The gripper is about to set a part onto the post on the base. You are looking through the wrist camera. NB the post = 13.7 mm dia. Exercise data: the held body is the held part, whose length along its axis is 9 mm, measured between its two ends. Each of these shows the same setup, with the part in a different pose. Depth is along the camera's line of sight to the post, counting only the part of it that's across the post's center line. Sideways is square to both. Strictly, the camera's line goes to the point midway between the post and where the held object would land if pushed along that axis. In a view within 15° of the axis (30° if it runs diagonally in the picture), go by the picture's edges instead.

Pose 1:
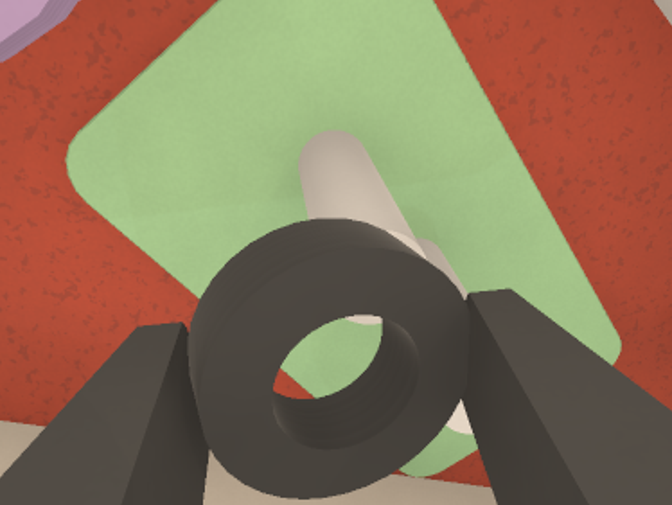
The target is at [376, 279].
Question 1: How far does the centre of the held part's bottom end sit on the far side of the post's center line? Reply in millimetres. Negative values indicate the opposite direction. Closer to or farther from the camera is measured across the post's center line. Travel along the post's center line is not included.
-2
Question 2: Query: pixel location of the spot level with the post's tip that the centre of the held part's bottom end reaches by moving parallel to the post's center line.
[309, 282]
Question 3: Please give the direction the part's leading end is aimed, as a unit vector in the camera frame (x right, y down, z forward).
[-0.38, -0.44, 0.81]

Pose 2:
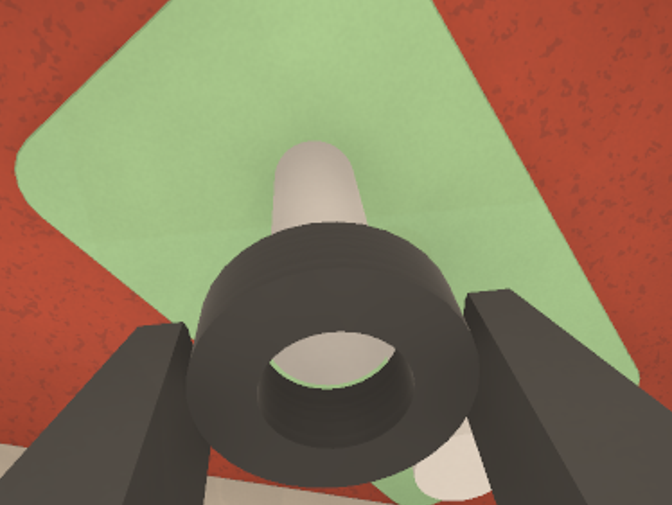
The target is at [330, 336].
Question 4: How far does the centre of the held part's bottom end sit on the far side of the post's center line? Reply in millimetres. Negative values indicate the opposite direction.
0
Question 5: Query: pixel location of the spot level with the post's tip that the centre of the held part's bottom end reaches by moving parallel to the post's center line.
[330, 336]
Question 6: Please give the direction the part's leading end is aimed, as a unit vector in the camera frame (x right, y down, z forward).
[-0.11, -0.58, 0.81]

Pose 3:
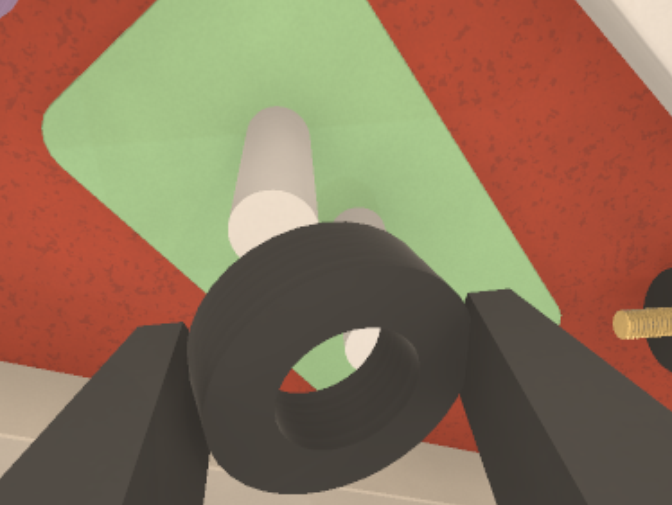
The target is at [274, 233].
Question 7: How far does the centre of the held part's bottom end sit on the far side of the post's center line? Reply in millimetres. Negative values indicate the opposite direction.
-3
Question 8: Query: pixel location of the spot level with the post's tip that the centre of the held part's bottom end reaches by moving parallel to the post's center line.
[309, 216]
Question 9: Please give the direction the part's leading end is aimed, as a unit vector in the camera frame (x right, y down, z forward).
[-0.40, -0.54, 0.74]

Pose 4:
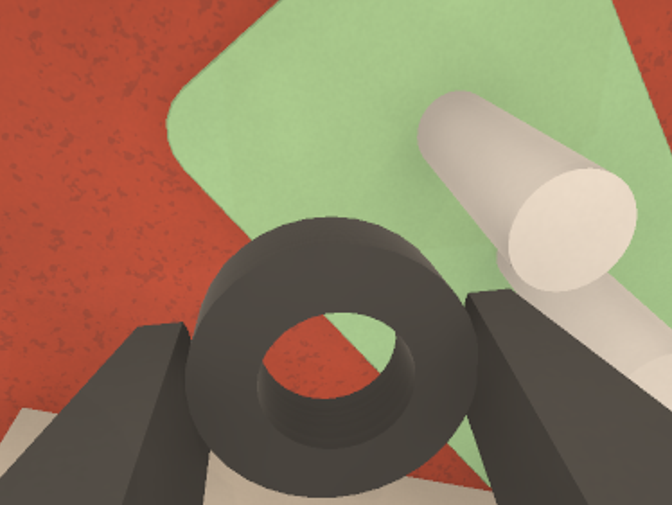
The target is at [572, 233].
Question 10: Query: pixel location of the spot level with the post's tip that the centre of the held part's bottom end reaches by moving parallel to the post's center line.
[327, 332]
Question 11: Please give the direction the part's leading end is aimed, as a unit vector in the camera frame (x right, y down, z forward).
[-0.15, -0.42, 0.89]
